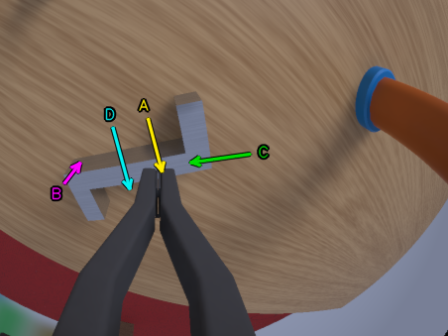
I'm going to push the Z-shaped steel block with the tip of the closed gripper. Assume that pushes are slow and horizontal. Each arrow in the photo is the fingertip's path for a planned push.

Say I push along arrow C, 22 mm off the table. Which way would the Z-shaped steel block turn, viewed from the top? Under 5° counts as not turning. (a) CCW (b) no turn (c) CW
b
